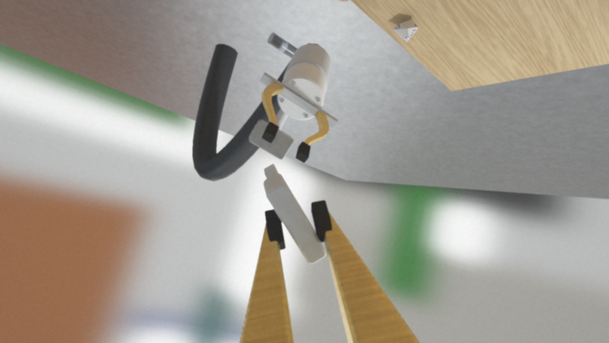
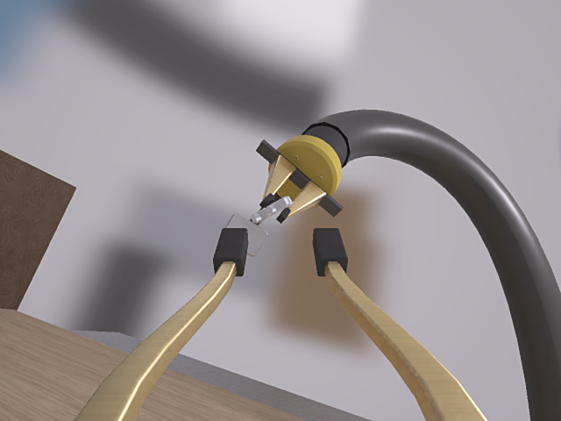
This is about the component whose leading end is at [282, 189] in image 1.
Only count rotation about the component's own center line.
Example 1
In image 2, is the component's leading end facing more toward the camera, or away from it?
Toward

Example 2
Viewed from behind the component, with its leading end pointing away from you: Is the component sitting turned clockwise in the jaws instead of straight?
No

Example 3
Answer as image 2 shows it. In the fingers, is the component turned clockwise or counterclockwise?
Clockwise

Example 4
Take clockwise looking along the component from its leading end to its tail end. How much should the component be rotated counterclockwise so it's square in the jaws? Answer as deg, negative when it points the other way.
21
